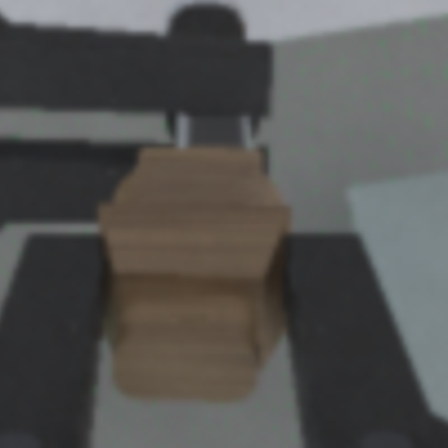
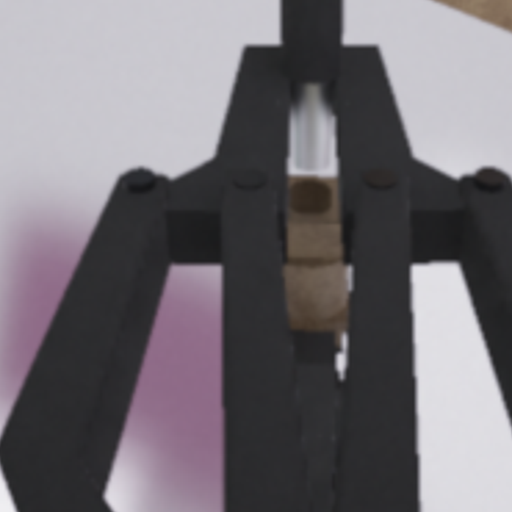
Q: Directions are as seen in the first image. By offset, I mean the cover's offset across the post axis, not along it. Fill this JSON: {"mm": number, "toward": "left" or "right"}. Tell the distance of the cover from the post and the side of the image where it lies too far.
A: {"mm": 2.3, "toward": "left"}

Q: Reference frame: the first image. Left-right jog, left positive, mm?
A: -2.3 mm

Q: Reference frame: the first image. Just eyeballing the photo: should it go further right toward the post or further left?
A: It should go further right.

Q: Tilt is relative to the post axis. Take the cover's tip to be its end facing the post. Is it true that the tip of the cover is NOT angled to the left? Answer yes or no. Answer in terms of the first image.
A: yes

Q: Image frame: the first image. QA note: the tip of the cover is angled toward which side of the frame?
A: Right
